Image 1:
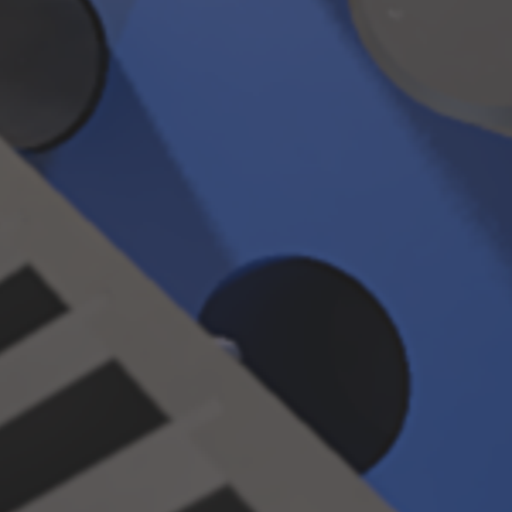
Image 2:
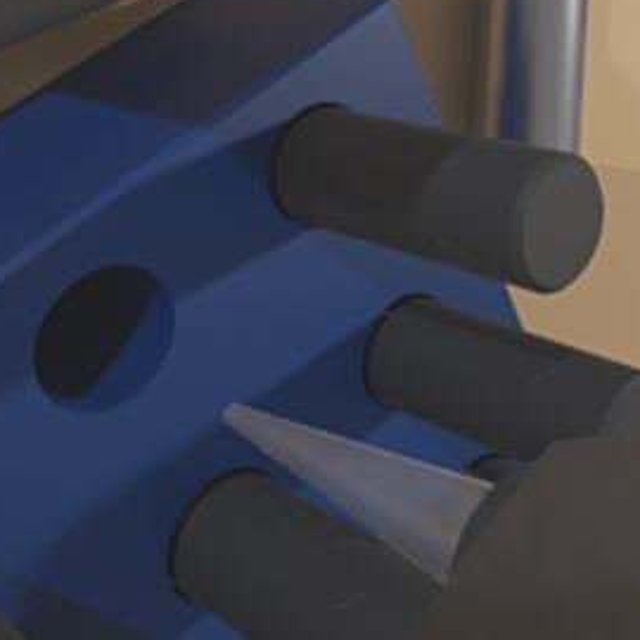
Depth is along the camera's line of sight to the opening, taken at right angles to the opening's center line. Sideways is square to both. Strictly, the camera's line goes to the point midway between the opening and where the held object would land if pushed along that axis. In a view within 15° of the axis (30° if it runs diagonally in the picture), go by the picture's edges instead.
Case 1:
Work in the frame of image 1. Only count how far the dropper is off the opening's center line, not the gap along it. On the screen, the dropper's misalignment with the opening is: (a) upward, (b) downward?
(a) upward
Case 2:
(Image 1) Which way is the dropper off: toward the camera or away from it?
Toward the camera, 2.4 mm.
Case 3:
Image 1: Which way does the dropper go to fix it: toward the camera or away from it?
Away from the camera, 2.4 mm.
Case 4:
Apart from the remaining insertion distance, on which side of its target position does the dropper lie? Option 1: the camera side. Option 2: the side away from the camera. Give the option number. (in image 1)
1
